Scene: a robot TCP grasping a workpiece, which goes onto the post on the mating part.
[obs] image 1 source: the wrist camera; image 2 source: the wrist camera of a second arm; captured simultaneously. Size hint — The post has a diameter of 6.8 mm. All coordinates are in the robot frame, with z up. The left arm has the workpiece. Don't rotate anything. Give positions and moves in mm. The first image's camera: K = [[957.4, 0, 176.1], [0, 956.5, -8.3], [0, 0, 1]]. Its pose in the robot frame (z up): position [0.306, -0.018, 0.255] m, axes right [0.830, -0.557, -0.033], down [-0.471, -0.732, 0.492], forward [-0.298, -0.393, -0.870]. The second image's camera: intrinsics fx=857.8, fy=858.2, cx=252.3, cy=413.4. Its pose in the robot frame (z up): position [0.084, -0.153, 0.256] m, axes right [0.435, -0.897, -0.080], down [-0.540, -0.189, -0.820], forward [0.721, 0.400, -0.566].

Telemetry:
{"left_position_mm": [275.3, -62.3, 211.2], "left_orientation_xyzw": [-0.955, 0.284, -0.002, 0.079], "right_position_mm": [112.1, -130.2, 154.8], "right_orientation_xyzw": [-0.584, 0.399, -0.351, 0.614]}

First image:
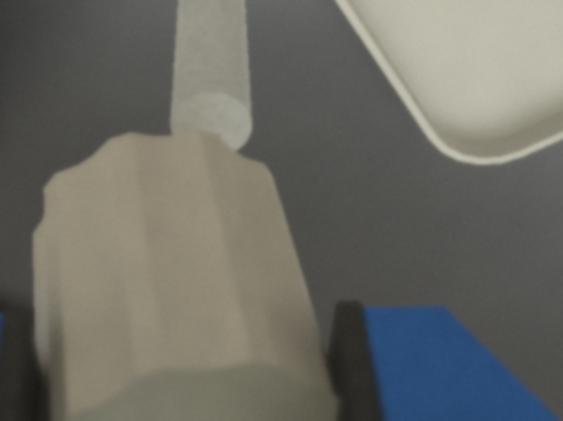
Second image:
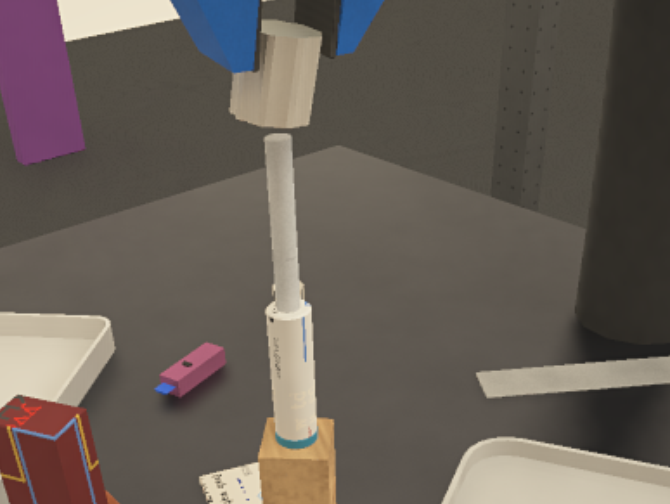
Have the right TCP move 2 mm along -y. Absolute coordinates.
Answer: [112.1, -132.2, 154.8]

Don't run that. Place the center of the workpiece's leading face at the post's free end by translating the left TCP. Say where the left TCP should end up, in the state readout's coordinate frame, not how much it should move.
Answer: [281.1, -61.3, 204.5]

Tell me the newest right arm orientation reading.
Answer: [-0.584, 0.399, -0.351, 0.614]
